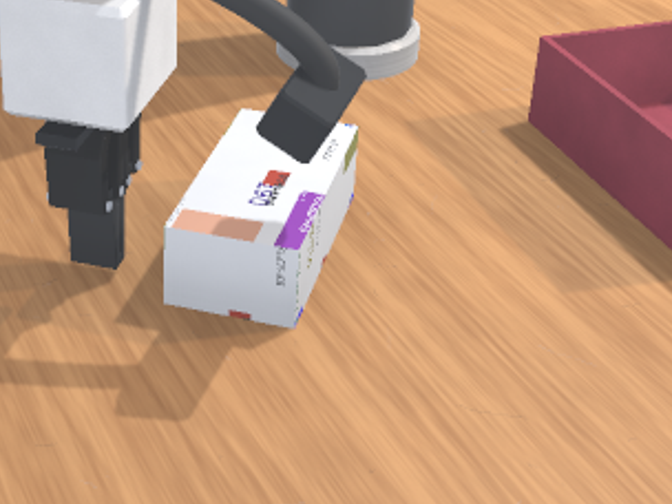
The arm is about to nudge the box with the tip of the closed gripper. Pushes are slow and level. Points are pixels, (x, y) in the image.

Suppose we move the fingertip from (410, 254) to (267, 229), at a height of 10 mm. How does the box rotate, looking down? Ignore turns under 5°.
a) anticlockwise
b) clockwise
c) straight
c
